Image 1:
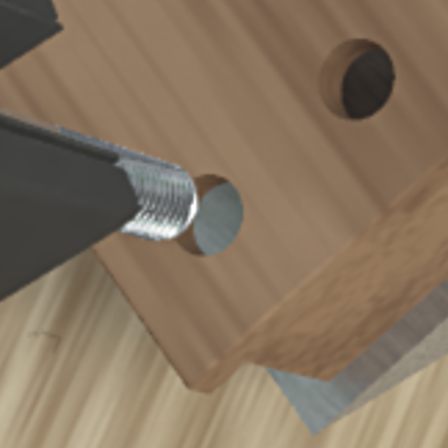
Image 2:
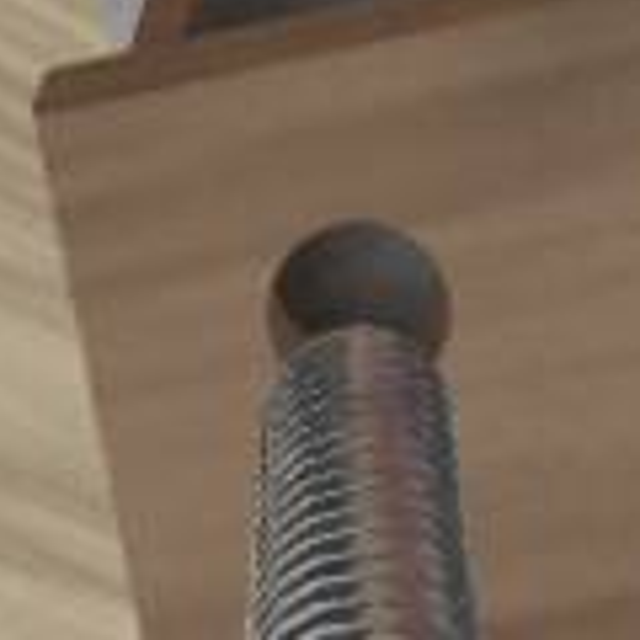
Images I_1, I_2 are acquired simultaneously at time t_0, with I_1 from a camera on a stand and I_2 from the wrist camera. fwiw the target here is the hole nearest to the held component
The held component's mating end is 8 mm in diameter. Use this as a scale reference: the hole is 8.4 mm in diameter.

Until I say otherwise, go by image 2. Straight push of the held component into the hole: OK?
Yes. It's lined up and straight, so slide it straight in.
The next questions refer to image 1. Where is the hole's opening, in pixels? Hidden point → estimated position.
(206, 215)
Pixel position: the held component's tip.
(163, 202)
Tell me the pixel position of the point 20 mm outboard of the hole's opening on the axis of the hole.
(112, 185)
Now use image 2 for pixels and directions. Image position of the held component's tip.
(358, 418)
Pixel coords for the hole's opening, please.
(358, 314)
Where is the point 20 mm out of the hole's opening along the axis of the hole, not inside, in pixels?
(364, 577)
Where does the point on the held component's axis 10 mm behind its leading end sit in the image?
(360, 563)
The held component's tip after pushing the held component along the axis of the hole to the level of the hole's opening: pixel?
(356, 312)
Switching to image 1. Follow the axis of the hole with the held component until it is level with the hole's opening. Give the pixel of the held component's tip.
(206, 216)
